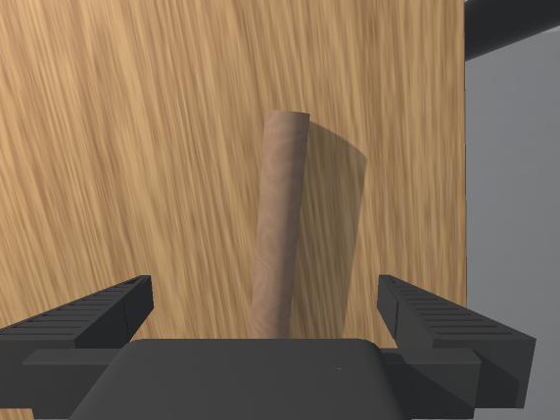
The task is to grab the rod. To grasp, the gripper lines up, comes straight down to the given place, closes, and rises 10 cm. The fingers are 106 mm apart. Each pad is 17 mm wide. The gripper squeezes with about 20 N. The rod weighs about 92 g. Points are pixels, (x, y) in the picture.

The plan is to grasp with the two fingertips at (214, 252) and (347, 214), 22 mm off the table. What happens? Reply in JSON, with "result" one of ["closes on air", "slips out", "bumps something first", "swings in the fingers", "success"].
{"result": "slips out"}
